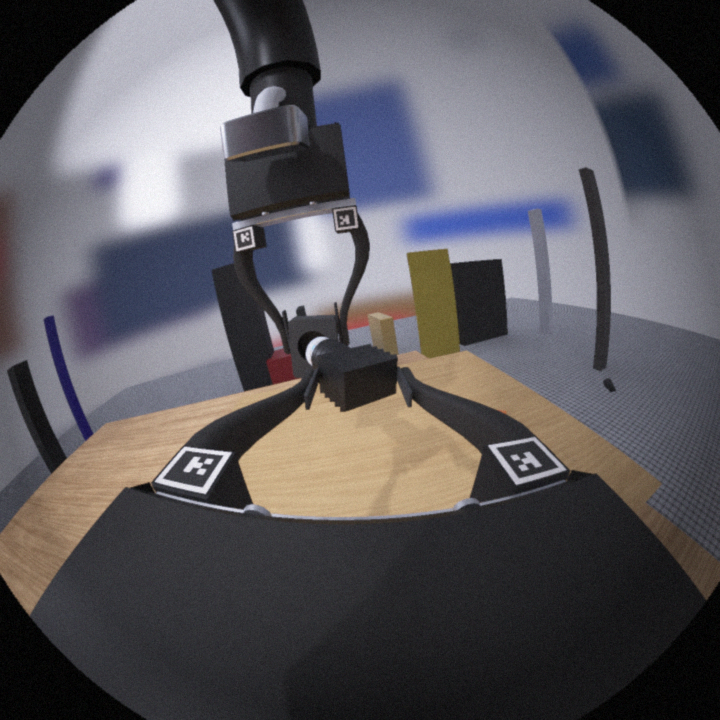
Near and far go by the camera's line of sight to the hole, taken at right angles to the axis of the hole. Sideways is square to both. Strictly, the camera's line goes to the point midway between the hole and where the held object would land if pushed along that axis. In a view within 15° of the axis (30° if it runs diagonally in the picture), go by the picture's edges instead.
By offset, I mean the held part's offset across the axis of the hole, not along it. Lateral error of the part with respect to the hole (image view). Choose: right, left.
Right
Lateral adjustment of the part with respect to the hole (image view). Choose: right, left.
Left
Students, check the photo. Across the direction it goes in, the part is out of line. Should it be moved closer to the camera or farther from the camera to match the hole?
Farther
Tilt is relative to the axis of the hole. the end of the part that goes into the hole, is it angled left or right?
left
